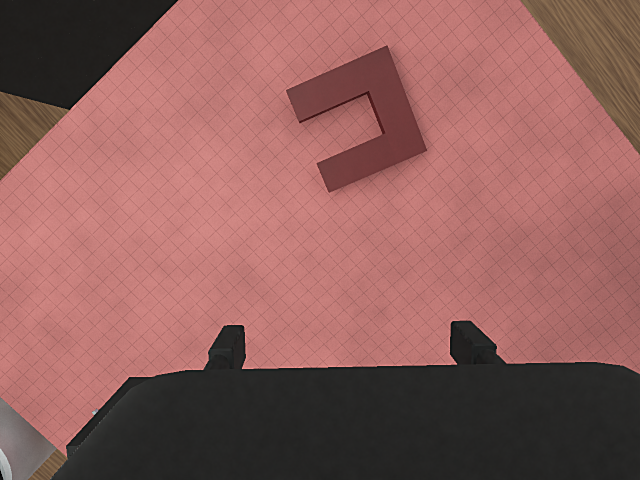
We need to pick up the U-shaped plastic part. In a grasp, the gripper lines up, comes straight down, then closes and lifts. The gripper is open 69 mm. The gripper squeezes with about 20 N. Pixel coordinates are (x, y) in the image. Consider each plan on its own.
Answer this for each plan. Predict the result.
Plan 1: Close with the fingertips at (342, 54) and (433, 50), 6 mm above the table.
A finger catches its edge, and pushes it aside.
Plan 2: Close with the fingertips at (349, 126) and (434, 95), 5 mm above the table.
It's held firmly, and lifts cleanly.
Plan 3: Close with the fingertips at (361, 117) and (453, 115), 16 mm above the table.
The fingers miss it, and close on air.
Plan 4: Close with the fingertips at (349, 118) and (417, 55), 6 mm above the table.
It's held firmly, and lifts cleanly.
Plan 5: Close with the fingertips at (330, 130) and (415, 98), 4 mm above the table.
It's held firmly, and lifts cleanly.
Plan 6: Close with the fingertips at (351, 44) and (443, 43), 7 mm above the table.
A finger catches its edge, and pushes it aside.
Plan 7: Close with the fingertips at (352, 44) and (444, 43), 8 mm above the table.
A finger catches its edge, and pushes it aside.
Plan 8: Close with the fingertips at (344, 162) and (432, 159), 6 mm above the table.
A finger hits the U-shaped plastic part on the way in.
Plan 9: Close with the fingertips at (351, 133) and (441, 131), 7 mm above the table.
It's held firmly, and lifts cleanly.
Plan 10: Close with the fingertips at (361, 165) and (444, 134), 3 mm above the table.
A finger hits the U-shaped plastic part on the way in.
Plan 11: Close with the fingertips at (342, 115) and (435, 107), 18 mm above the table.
The fingers miss it, and close on air.
